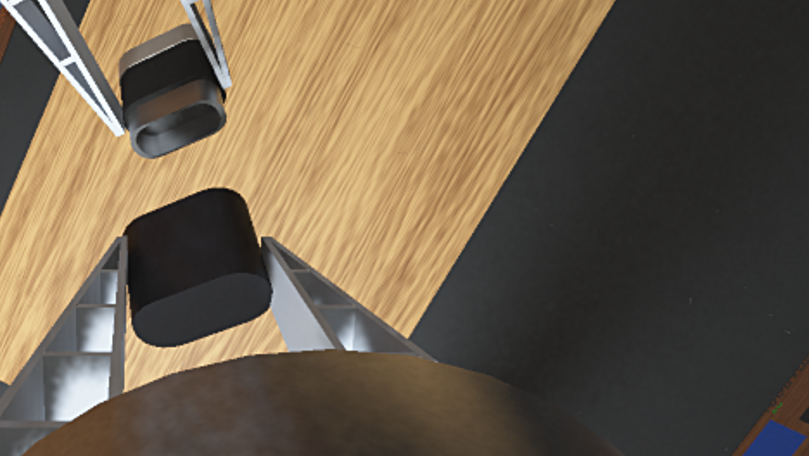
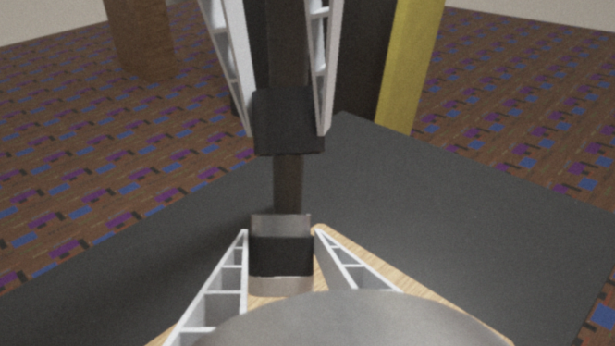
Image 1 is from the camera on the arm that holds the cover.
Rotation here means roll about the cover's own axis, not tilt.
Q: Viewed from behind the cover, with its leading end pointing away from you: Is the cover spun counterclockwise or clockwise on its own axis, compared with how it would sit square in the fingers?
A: counterclockwise

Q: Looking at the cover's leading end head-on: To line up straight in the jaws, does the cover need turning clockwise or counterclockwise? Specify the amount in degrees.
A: counterclockwise, 25.8°

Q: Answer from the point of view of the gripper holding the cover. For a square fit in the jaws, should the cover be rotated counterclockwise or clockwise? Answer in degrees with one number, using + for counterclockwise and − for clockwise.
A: -25.8

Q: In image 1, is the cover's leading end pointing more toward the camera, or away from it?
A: away
